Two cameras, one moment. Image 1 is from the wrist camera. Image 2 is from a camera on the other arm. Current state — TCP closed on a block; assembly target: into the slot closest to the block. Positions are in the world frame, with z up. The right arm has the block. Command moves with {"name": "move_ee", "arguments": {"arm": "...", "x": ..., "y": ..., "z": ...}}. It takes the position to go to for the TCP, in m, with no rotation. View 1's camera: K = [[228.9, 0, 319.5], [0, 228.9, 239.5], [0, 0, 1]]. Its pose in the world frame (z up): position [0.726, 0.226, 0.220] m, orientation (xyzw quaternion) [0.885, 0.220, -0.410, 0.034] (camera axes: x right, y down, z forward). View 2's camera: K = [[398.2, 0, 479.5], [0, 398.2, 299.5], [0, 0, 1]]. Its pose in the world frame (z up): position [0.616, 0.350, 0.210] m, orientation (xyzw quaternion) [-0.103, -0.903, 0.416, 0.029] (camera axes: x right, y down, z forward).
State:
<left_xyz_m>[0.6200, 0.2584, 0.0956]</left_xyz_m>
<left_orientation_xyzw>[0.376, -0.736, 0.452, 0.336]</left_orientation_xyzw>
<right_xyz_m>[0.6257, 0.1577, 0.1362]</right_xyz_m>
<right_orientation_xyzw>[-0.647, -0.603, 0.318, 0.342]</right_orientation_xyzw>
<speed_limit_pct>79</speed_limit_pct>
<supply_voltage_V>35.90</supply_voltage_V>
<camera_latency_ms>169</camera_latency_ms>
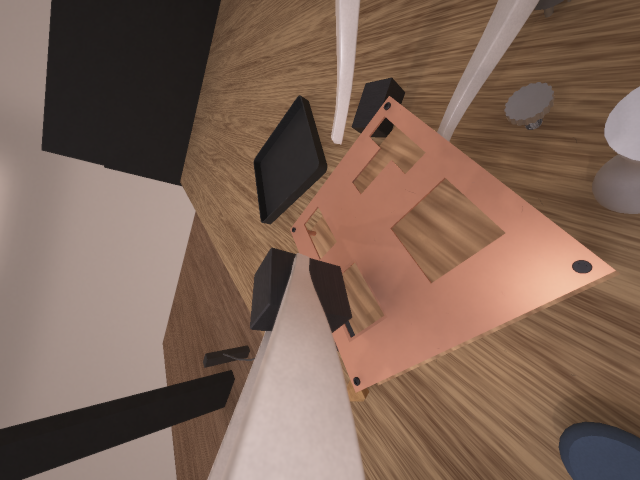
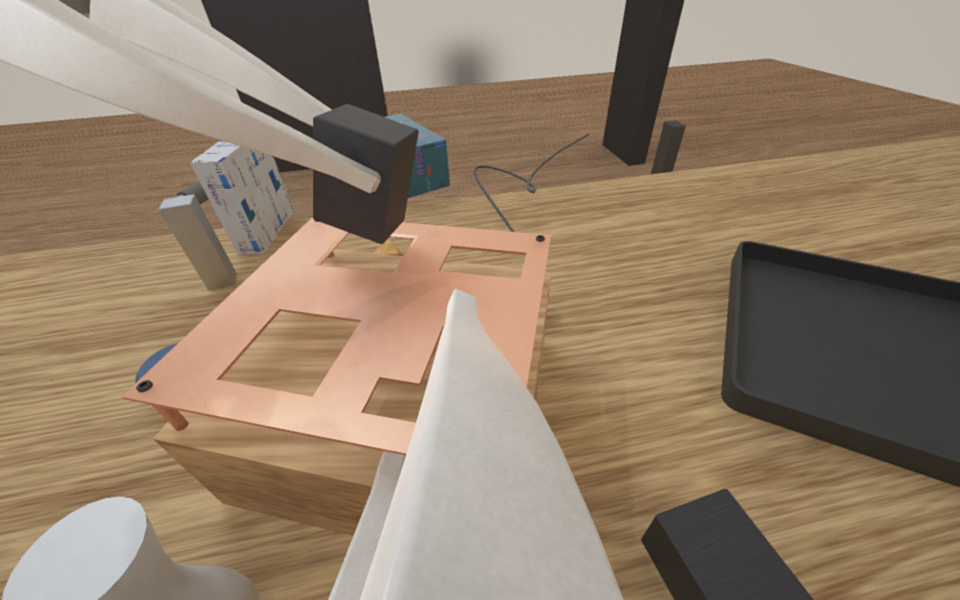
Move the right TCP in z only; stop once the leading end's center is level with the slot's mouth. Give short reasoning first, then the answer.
Now at [0.6257, 0.1577, 0.1362]
Move by [0.0000, 0.0000, -0.0177]
x: 0.6257 + 0.0000 = 0.6257
y: 0.1577 + 0.0000 = 0.1577
z: 0.1362 - 0.0177 = 0.1185
Answer: {"name": "move_ee", "arguments": {"arm": "right", "x": 0.6257, "y": 0.1577, "z": 0.1185}}
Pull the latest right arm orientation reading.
[-0.647, -0.603, 0.318, 0.342]
